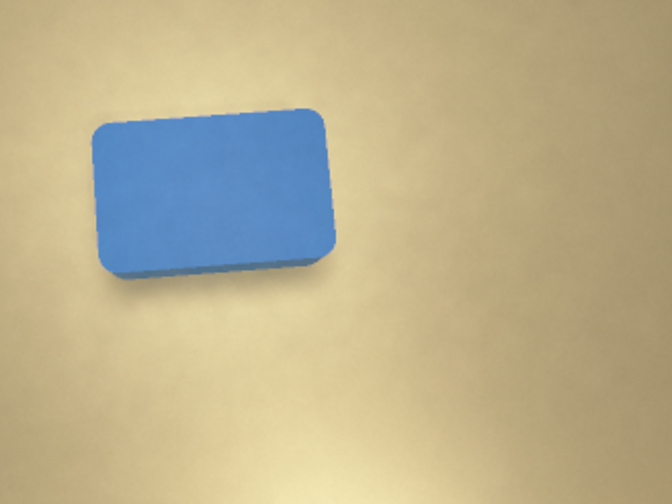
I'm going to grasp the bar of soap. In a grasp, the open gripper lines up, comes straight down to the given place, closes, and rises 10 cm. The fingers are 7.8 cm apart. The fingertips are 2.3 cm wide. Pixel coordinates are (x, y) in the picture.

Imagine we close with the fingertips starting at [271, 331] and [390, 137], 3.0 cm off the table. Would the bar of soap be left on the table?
Yes
